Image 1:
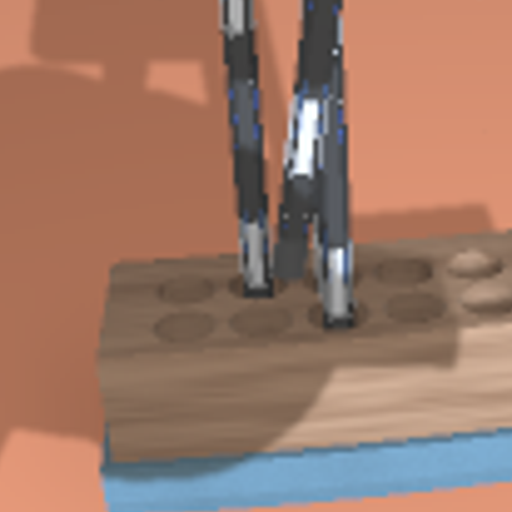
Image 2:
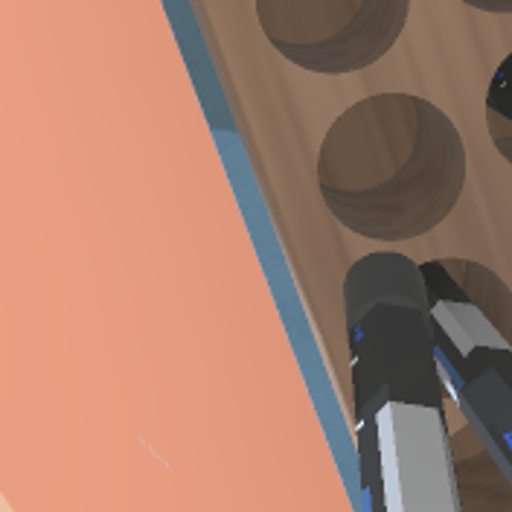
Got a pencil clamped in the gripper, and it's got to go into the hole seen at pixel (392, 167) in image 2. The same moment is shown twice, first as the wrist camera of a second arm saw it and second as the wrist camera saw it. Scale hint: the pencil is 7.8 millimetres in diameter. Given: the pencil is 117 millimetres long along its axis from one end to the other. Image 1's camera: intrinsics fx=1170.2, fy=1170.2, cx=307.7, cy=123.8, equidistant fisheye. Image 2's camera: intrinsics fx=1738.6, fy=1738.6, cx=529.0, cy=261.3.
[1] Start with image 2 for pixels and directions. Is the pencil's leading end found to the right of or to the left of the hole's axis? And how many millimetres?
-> Left, 3.6 mm
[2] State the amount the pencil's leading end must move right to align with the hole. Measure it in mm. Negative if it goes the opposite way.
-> 3.6
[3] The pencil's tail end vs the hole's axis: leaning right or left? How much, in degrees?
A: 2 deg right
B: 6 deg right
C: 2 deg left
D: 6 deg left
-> D
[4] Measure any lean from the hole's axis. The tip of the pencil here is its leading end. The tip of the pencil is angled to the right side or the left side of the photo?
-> It is angled to the right side.
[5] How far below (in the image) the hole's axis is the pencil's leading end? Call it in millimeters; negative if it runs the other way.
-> 8.4
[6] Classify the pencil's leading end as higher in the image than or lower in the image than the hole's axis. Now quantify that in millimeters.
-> Lower, 8.4 mm
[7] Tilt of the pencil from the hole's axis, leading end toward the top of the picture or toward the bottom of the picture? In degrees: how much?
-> Up, 11 deg
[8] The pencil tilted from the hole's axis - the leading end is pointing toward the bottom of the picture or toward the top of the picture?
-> Up
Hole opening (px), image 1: (261, 320)
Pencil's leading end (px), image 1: (287, 274)
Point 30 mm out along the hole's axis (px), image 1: (252, 208)
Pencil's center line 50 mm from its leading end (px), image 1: (313, 82)
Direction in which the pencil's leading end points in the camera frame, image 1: [-0.11, 0.87, 0.49]
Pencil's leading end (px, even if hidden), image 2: (383, 283)
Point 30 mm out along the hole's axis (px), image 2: (450, 227)
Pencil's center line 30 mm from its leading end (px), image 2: (404, 442)
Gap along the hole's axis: 15.3 mm
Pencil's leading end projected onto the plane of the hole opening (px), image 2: (359, 248)
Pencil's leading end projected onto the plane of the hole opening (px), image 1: (291, 331)
